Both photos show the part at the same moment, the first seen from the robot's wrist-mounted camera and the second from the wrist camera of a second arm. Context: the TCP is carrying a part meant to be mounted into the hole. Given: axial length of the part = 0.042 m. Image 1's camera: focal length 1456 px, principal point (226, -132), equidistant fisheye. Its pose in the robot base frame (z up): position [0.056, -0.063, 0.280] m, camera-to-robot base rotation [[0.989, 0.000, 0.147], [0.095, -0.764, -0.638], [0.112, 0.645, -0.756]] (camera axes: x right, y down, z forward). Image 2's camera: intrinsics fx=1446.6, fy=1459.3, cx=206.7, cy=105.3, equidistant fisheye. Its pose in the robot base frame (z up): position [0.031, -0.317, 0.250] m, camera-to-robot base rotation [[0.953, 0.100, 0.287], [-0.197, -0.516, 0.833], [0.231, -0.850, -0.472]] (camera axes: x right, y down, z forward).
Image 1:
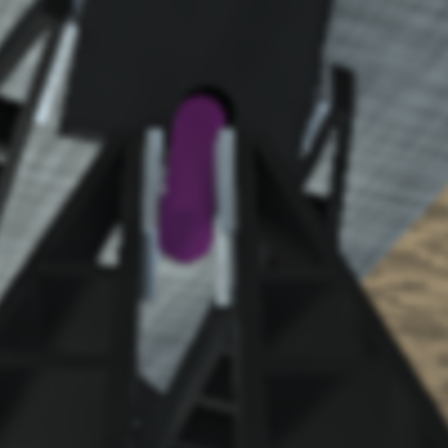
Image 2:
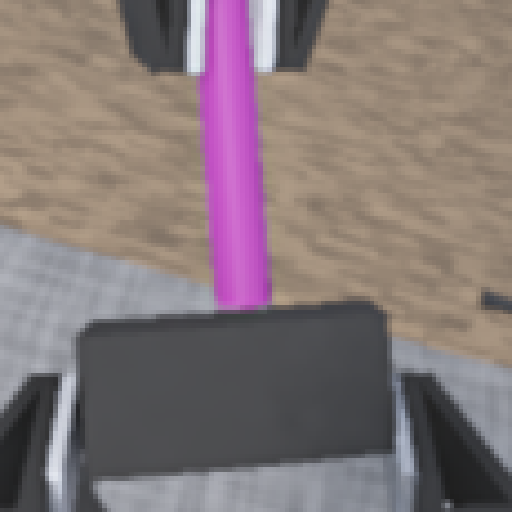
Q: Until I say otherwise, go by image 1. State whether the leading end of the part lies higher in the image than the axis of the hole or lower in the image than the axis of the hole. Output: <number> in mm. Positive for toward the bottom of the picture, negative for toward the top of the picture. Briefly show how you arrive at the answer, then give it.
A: Tip at (200, 119), hole at (207, 111)
Gap along the axis ≈ 0.5 mm
Pushed straight in, it lands at (200, 119)
Its miss has a component of 7.4 px toward the bottom of the picture
Scale that way ≈ 7.78 px/mm
Offset = 7.4 / 7.78 = 1.0 mm
Answer: 1.0
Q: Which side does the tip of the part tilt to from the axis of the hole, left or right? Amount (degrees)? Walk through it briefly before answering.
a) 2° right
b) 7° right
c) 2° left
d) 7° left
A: Tip at (200, 119)
30 mm back along its center line: (189, 197)
If it were straight, that would be at (199, 163)
The difference has a component of 10.1 px left
At about 9.44 px/mm, that's 10.1 / 9.44 = 1.1 mm
Its back end leans asin(1.1 / 30) = 2° that way, so its tip points right
Answer: a
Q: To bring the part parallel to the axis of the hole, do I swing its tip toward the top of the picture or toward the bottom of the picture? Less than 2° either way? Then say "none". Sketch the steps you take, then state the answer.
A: Tip at (200, 119)
30 mm back along its center line: (189, 197)
If it were straight, that would be at (199, 163)
The difference has a component of 34.2 px toward the bottom of the picture
At about 9.19 px/mm, that's 34.2 / 9.19 = 3.7 mm
Its back end leans asin(3.7 / 30) = 7° that way, so its tip points toward the top of the picture
Answer: Down
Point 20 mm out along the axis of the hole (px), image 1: (208, 138)
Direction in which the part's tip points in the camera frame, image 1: [0.02, -0.11, 0.99]
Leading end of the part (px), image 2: (243, 304)
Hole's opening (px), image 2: (249, 308)
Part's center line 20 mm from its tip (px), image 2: (229, 111)
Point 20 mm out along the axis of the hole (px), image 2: (234, 119)
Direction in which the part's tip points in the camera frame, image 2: [0.08, 1.00, -0.02]
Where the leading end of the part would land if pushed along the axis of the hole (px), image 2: (244, 309)
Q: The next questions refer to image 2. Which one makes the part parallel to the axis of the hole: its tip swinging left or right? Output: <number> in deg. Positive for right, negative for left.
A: 0
